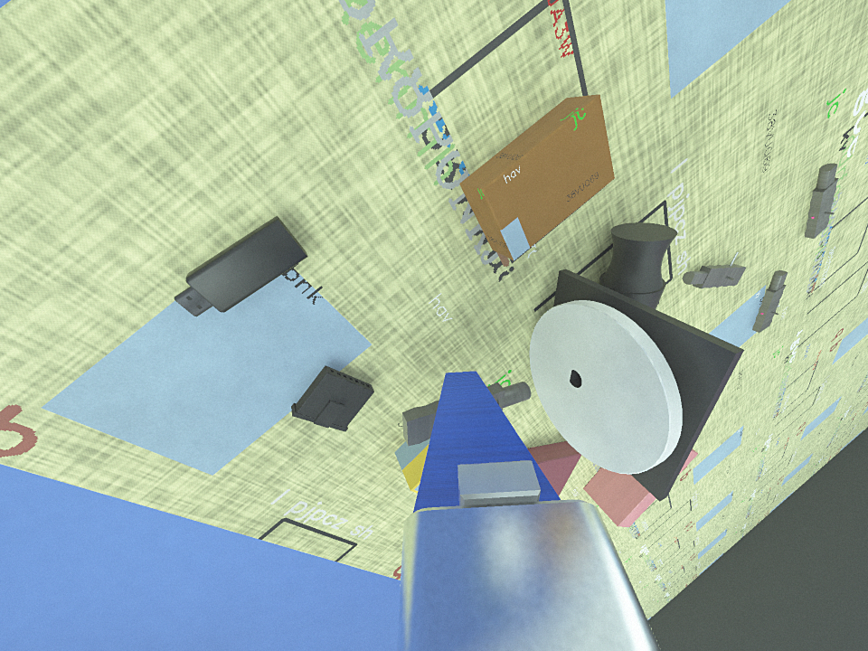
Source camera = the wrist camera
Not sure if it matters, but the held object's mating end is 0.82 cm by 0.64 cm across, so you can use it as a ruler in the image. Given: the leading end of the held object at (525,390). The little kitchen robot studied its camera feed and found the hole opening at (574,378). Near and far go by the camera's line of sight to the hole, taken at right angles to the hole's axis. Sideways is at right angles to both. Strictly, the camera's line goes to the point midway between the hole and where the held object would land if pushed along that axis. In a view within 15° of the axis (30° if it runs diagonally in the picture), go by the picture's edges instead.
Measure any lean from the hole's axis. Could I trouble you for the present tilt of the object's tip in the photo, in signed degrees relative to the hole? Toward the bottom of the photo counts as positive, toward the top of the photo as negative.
+2°
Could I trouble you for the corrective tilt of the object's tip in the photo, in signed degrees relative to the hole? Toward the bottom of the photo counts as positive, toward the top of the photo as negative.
-2°
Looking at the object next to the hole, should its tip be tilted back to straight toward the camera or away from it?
Its tip should be tilted back toward the camera.
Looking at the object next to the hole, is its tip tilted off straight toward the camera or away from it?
Its tip is tilted off away from the camera.
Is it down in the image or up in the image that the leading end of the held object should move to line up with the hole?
down
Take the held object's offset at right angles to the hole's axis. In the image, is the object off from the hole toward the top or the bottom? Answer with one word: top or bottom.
top
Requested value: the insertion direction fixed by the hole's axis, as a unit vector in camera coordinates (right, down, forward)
[0.91, -0.24, 0.33]
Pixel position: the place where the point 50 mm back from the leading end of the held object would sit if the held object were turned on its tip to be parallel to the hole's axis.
(419,429)
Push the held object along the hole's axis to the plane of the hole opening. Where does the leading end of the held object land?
(571,373)
